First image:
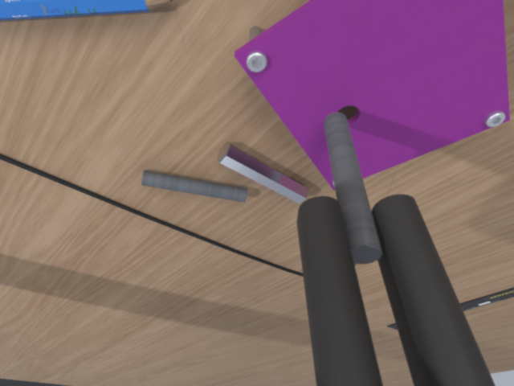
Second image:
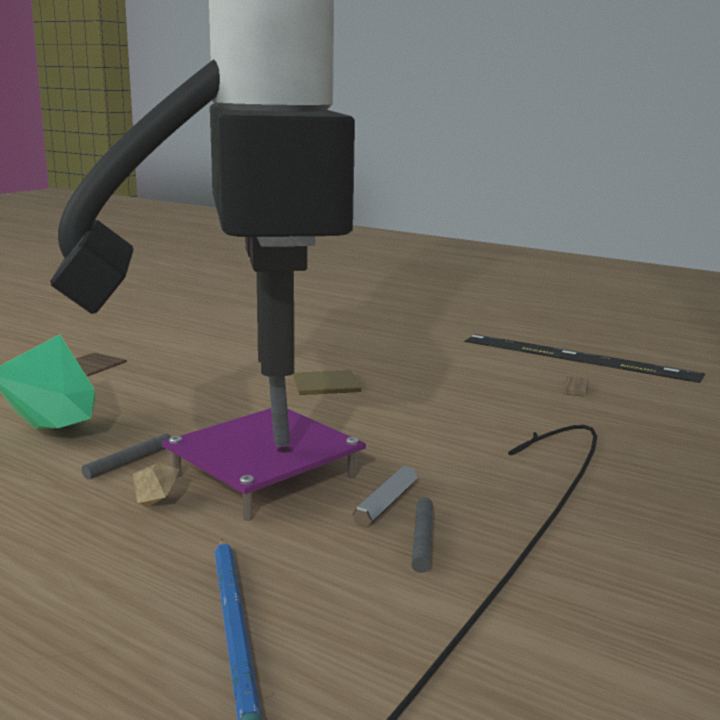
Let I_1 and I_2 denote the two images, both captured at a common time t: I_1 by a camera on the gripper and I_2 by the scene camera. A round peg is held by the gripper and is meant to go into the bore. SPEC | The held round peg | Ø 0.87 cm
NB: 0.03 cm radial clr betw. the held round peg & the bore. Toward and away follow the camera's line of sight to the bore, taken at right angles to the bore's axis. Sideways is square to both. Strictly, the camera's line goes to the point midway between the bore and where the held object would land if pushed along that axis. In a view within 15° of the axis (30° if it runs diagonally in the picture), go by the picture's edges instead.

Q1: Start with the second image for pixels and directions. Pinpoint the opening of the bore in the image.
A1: [285, 449]
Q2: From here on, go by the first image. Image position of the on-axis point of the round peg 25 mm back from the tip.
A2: [344, 165]
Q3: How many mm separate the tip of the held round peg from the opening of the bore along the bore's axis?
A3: 7.2 mm
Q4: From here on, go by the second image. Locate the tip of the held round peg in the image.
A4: [282, 442]
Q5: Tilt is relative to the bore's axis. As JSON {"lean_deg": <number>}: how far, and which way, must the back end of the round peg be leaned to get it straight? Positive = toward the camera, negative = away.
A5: {"lean_deg": -4}
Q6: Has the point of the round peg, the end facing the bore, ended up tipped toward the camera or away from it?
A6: Away from it
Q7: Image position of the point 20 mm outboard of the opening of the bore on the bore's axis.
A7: [285, 416]
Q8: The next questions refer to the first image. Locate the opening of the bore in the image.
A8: [347, 116]
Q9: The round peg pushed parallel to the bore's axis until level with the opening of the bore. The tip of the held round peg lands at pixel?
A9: [332, 110]
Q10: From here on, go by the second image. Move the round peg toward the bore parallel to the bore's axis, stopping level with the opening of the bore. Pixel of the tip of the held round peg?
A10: [282, 454]
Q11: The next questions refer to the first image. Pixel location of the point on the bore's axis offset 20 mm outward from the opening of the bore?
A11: [359, 150]
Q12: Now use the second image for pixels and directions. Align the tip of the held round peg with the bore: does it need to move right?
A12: yes
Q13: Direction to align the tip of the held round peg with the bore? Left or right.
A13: right
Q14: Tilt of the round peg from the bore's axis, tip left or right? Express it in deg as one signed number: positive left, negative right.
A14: -4
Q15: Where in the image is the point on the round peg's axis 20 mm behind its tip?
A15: [279, 410]
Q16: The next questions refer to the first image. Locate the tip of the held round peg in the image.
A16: [335, 122]
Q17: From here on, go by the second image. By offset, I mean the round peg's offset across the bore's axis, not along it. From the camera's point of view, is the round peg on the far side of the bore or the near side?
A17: The near side
